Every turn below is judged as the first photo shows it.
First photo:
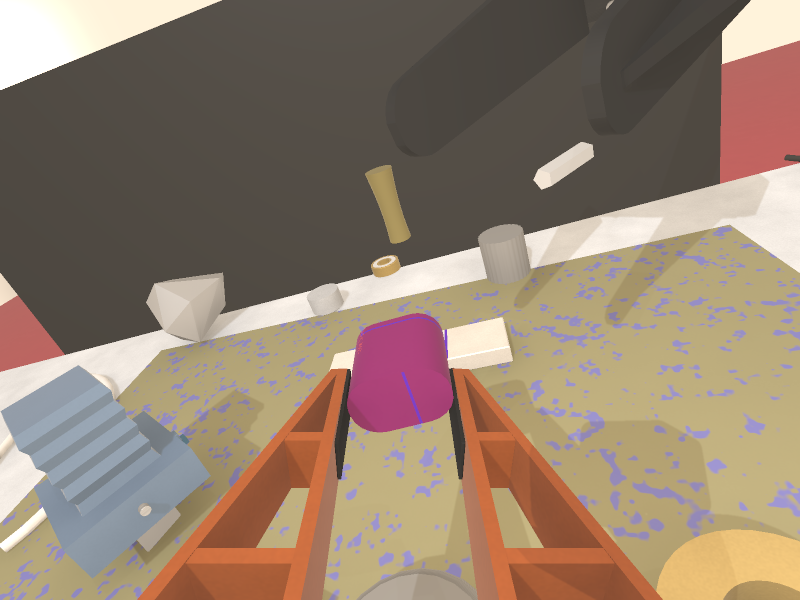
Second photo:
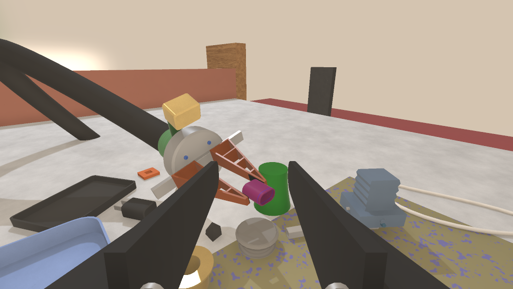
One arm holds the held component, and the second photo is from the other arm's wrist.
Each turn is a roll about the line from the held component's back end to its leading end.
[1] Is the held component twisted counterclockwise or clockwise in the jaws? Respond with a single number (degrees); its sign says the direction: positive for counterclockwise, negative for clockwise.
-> 17
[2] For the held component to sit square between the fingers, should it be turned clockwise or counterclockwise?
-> clockwise
